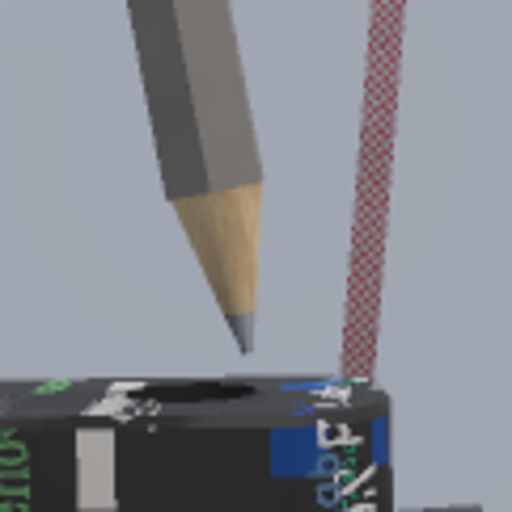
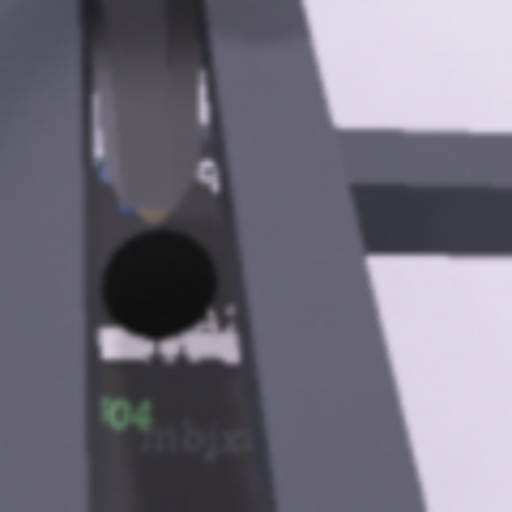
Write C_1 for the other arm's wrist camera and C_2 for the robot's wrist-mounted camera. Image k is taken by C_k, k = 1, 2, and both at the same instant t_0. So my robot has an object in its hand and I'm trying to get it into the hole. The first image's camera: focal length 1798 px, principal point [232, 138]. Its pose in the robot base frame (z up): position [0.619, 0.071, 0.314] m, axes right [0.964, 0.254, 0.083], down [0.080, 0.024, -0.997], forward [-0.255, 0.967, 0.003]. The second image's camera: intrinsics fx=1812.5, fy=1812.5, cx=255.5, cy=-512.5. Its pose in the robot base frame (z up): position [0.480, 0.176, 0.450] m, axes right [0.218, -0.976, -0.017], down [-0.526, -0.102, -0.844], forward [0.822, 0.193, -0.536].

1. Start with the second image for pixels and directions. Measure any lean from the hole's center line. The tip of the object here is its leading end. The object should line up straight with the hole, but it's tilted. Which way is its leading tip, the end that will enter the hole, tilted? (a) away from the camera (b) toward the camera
a

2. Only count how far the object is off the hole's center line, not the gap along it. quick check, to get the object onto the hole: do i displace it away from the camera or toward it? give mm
toward the camera, 5 mm

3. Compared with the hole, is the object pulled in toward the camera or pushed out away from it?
Pushed out

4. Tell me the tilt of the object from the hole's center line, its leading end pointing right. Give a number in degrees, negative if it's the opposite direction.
-0.4
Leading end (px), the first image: [247, 352]
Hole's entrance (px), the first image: [191, 392]
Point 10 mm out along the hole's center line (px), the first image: [188, 269]
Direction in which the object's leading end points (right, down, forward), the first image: [0.19, 0.98, 0.02]
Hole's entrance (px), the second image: [159, 283]
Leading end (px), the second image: [155, 221]
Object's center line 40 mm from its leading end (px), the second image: [143, 36]
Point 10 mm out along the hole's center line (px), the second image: [154, 228]
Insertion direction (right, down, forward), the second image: [0.01, 0.78, 0.63]
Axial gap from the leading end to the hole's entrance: 3 mm
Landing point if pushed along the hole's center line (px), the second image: [157, 237]
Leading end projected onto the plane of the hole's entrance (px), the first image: [248, 390]

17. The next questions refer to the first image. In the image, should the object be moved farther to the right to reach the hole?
No

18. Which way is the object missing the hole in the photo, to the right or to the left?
It's missing it to the right.
